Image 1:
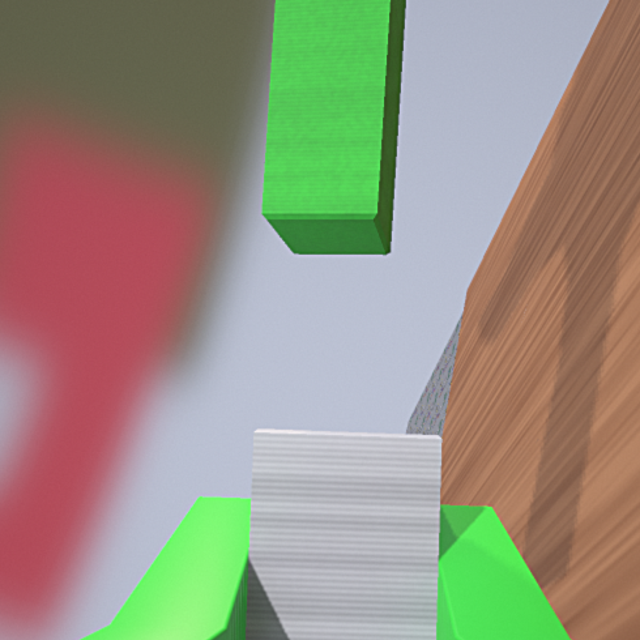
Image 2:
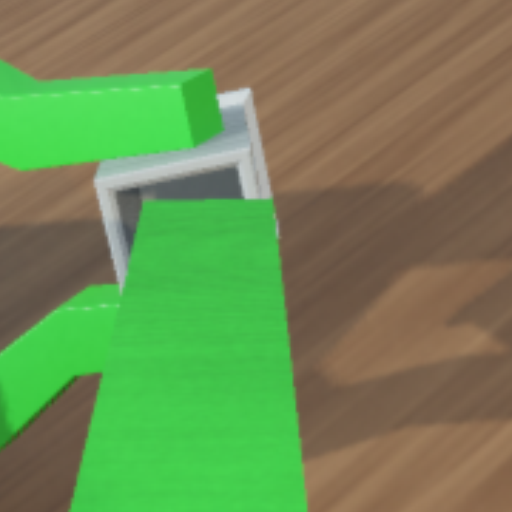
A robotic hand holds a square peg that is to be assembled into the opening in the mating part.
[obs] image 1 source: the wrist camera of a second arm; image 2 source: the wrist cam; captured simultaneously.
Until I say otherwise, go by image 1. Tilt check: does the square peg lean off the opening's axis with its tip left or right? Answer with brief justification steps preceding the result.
Tip at [330, 238]
30 mm back along its center line: [344, 8]
If it were straight, that would be at [338, 11]
The difference has a component of 6.2 px right
At about 7.71 px/mm, that's 6.2 / 7.71 = 0.8 mm
Its back end leans asin(0.8 / 30) = 2° that way, so its tip points left
=> Left

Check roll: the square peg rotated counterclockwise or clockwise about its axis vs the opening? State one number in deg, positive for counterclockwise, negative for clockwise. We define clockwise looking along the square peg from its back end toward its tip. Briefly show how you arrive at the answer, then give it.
Across its tip, its midline runs from [281, 238] to [380, 238]
Matched to the opening, that would run from [279, 235] to [380, 241]
So it's rolled about 10° clockwise
=> -10

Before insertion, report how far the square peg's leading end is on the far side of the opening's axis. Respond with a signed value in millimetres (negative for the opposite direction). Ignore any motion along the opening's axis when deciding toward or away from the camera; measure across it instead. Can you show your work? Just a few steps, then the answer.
Image 1: tip at [330, 238], opening at [347, 437]
Image 2: tip at [210, 261], opening at [189, 240]
Let g be the gap along the axis, d the offset away from image 1's camera, and s the offset to the right in image 1
s ≈ -3.1 mm
In image 1 it looks 25.5 mm out along the axis: 1.0 g - 0.07 d = 25.5
In image 2 it looks 2.4 mm across the axis (right is positive): 0.96 d + 0.27 s = 2.4
Solving: g = 25.7 mm, d = 3.4 mm
=> 3.4

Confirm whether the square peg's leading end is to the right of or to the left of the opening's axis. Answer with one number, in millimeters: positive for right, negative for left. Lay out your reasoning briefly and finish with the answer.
Tip at [330, 238], opening at [347, 437]
Gap along the axis ≈ 25.8 mm
Pushed straight in, it lands at [322, 438]
Its miss has a component of 25.0 px left
Scale that way ≈ 8.05 px/mm
Offset = 25.0 / 8.05 = 3.1 mm
=> -3.1
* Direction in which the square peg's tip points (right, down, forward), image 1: [-0.06, 1.00, -0.02]
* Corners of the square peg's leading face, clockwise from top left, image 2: [148, 204], [268, 202], [269, 315], [153, 318]
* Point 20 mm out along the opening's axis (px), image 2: [187, 280]
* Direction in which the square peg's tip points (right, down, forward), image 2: [0.00, -0.38, 0.93]
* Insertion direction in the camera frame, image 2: [-0.02, -0.35, 0.94]
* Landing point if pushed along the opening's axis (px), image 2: [209, 211]
